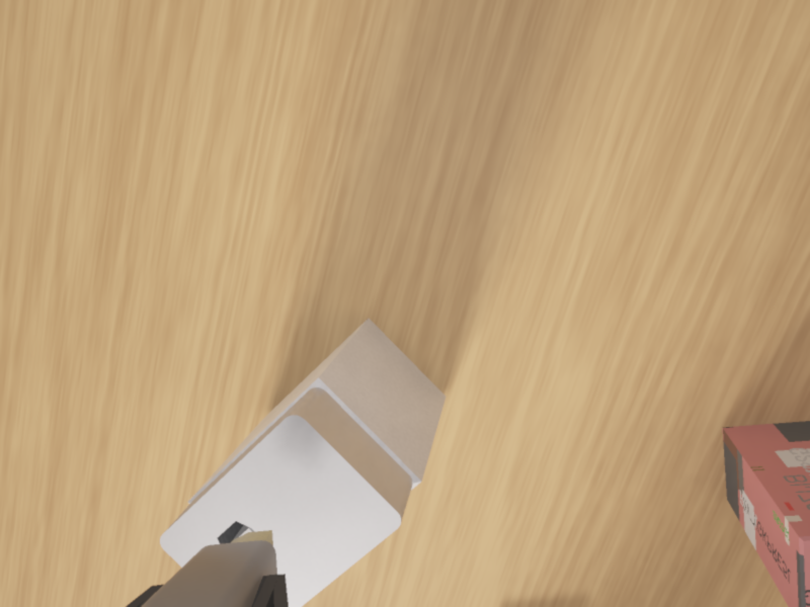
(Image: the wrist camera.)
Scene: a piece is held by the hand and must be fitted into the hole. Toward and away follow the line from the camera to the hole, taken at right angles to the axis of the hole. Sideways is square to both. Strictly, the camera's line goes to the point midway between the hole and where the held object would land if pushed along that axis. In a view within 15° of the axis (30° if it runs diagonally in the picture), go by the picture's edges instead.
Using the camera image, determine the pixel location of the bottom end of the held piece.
(254, 553)
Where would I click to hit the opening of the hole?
(240, 543)
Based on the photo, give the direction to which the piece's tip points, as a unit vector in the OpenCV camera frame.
[-0.01, 0.08, 1.00]
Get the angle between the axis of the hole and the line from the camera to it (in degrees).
40 deg
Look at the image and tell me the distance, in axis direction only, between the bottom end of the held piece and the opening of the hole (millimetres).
8.6 mm
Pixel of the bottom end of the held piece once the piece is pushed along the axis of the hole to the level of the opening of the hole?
(271, 527)
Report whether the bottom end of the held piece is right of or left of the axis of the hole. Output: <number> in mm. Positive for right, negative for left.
3.2
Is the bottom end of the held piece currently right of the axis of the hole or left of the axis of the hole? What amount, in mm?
Right, 3.2 mm
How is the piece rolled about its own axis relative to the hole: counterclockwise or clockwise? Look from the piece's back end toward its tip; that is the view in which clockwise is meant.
Counterclockwise
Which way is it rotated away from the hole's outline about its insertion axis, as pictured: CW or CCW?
CCW
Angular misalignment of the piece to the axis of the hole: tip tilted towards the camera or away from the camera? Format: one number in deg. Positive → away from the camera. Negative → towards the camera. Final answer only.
21
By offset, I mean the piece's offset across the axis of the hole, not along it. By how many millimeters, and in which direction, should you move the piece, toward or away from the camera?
7.2 mm away from the camera
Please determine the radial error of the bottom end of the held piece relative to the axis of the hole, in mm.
7.8 mm
